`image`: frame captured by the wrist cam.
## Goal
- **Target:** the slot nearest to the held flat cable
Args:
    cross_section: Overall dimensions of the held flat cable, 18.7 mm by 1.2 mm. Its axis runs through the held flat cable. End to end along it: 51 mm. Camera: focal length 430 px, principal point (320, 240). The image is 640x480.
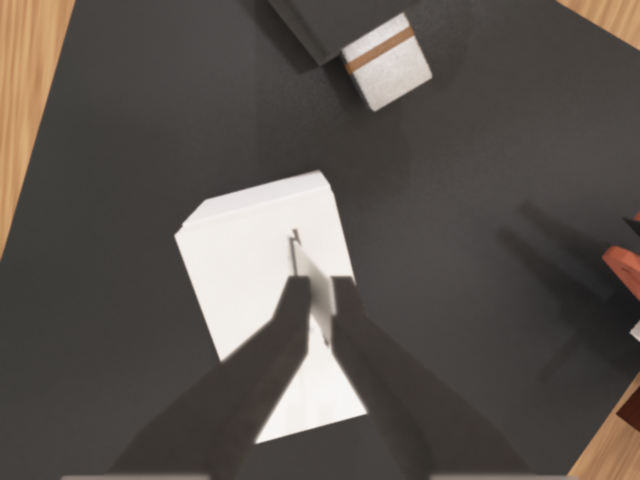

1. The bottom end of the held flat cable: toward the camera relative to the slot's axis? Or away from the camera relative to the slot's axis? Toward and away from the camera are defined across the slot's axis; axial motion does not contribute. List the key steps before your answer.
Tip at (292, 261), slot at (301, 255)
Gap along the axis ≈ 2.6 mm
Pushed straight in, it lands at (292, 259)
Its miss has a component of 2.6 px away from the camera
Scale that way ≈ 2.79 px/mm
Offset = 2.6 / 2.79 = 0.9 mm
Final answer: Away
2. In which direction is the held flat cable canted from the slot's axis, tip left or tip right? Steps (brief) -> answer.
Tip at (292, 261)
30 mm back along its center line: (313, 290)
If it were straight, that would be at (294, 297)
The difference has a component of 19.5 px right
At about 3.72 px/mm, that's 19.5 / 3.72 = 5.2 mm
Its rear end leans asin(5.2 / 30) = 10° that way, so its tip points left
Final answer: Left
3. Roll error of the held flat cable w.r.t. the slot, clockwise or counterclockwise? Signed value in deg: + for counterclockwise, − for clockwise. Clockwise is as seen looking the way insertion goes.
-8
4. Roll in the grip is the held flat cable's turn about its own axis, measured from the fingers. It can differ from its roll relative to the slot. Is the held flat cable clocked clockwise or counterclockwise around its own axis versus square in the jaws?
Counterclockwise
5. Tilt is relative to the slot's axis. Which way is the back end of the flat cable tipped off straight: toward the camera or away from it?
The back end is tipped toward the camera.
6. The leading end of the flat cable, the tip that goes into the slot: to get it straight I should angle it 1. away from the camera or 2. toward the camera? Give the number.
2
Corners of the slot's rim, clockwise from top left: (292, 229), (296, 228), (311, 280), (306, 281)
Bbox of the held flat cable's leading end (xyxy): [286, 234, 297, 287]
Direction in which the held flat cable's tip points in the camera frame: [-0.25, -0.21, 0.95]
